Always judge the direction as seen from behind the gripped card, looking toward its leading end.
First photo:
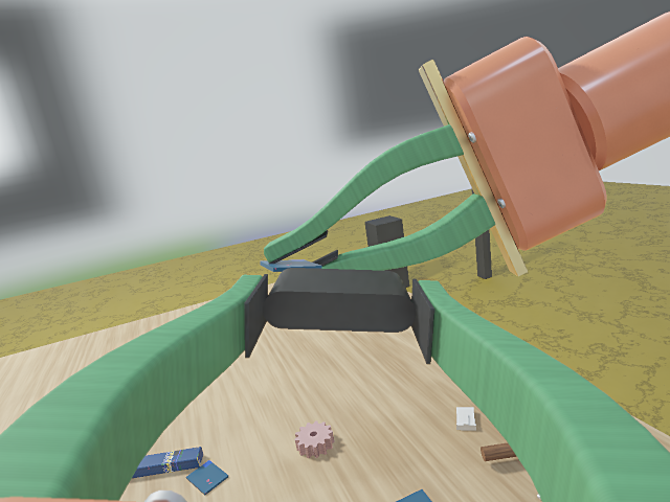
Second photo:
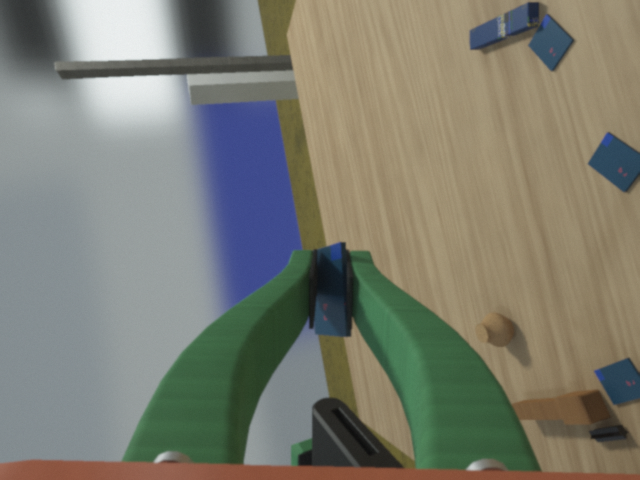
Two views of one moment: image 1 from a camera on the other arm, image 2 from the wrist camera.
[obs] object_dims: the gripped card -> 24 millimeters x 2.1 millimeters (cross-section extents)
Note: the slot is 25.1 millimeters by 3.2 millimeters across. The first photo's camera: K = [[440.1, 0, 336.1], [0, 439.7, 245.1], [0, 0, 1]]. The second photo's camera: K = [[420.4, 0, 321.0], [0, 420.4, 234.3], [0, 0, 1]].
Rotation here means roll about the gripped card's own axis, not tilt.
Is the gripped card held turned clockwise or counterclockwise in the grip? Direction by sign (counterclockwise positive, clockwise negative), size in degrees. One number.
28
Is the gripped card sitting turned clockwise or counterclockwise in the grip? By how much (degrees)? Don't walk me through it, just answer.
28° counterclockwise
